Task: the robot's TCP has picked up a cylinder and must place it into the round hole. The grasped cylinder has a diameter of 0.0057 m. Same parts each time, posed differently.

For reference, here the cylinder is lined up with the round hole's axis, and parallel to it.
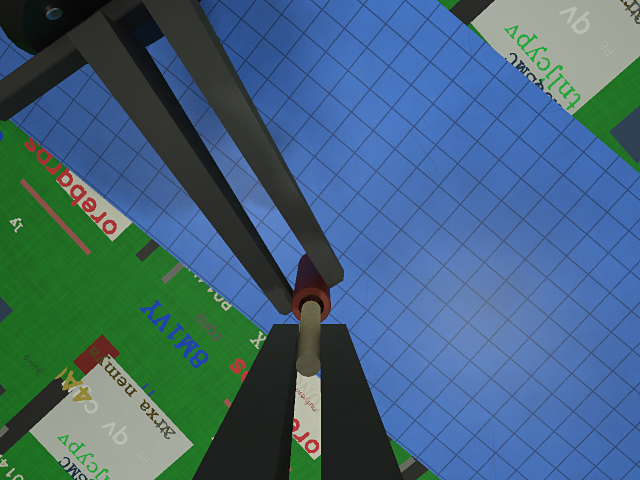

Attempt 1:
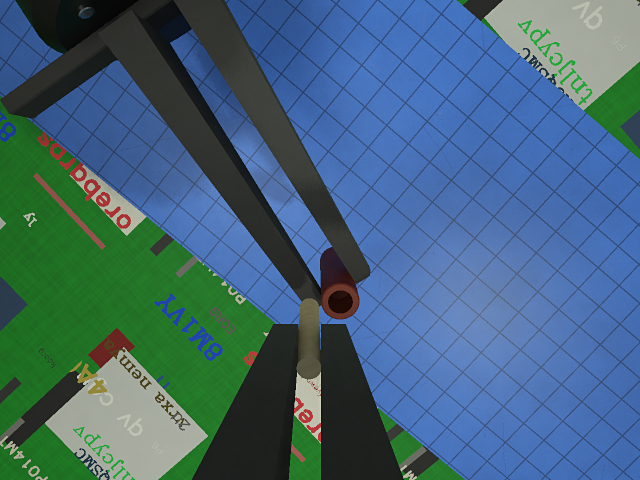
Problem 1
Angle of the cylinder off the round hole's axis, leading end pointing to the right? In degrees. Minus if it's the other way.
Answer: -0.6

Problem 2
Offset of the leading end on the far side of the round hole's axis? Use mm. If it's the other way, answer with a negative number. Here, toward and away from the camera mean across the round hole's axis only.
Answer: -1.1
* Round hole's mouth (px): (340, 302)
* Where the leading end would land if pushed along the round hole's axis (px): (309, 300)
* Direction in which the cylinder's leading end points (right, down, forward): [-0.02, -0.26, 0.96]

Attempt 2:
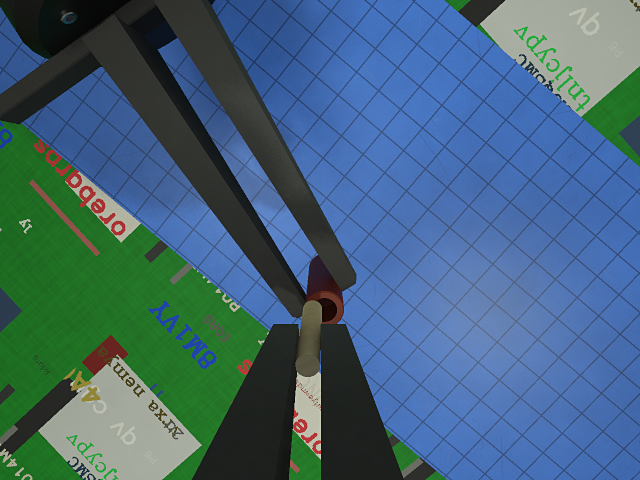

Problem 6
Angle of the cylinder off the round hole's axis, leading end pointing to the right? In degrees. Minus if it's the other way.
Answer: 0.6

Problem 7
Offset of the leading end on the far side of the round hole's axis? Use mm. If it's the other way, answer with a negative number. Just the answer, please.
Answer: -1.1
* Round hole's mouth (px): (324, 310)
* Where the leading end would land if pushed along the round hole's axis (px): (312, 306)
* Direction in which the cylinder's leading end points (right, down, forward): [0.02, -0.22, 0.97]

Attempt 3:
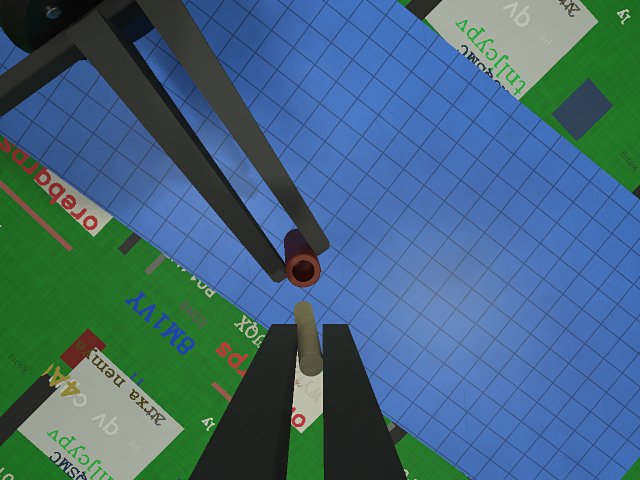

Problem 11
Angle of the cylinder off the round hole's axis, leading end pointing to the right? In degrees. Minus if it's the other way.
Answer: 0.0

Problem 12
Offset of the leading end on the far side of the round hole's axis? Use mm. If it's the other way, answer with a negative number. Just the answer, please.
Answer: 5.4
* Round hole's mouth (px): (303, 271)
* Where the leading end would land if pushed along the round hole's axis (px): (299, 287)
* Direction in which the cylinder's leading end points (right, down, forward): [-0.09, -0.22, 0.97]

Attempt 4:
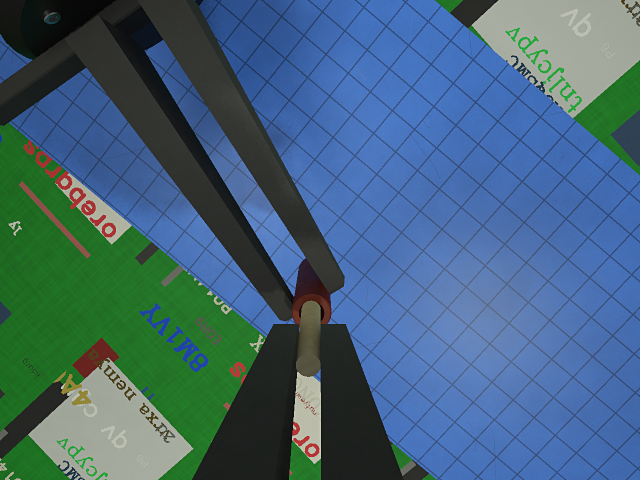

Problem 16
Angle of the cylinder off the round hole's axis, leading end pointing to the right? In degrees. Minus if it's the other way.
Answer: 0.0

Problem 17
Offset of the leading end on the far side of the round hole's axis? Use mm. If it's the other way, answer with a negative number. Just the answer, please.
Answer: -1.5
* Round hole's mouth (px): (311, 313)
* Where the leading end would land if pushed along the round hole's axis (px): (311, 308)
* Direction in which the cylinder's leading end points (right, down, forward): [0.00, -0.22, 0.98]

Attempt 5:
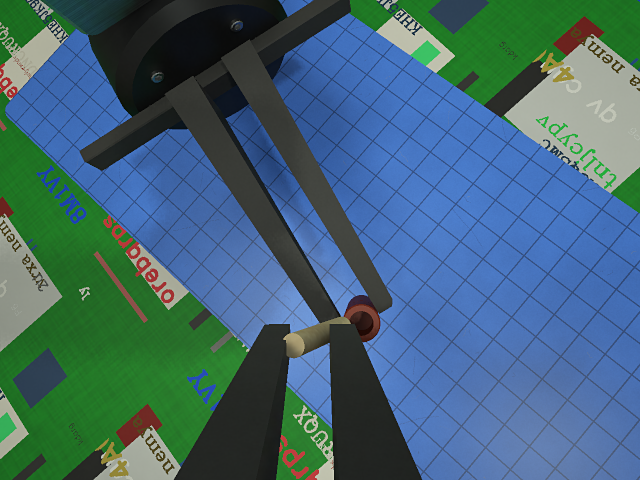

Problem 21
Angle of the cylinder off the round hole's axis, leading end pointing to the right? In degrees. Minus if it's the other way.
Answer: 16.2

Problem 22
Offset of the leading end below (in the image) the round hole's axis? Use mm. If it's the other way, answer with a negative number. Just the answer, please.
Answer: -0.2
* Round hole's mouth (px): (361, 323)
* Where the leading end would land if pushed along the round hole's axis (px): (343, 322)
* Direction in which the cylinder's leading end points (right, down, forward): [0.36, 0.04, 0.93]

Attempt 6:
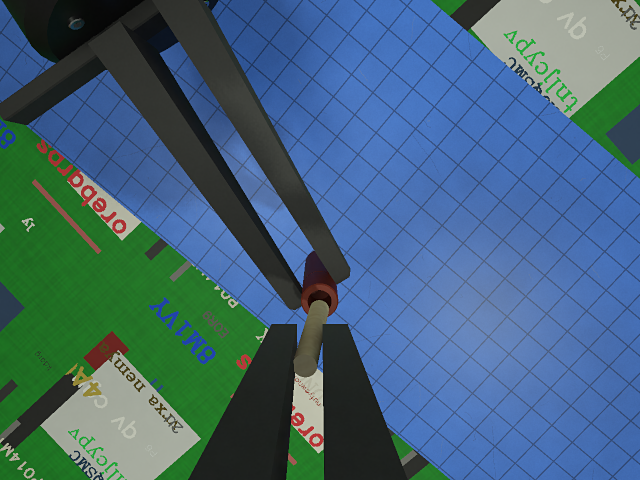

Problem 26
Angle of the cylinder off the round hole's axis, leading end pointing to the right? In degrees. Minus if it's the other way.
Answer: 5.4

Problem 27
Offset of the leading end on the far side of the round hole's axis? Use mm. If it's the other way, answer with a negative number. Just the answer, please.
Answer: -1.4
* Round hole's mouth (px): (319, 301)
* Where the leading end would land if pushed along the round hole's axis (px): (319, 297)
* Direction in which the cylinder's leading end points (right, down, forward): [0.10, -0.23, 0.97]

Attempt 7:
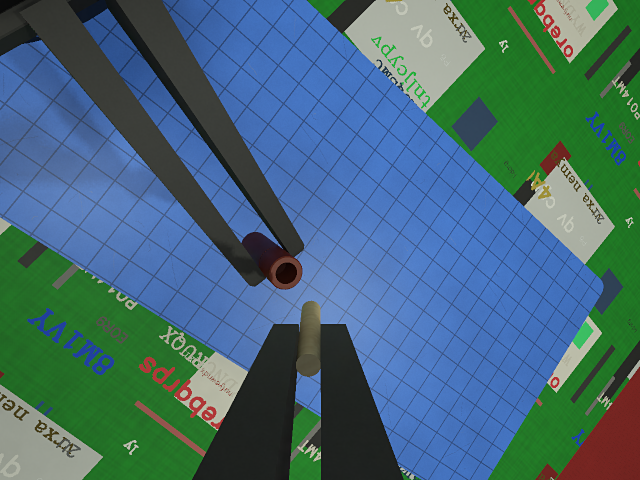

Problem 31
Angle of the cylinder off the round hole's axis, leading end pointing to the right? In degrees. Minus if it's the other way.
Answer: 21.3

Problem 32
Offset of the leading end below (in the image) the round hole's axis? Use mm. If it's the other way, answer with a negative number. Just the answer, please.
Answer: 4.7
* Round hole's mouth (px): (286, 273)
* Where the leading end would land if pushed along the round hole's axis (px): (286, 286)
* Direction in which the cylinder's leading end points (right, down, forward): [0.00, -0.22, 0.98]
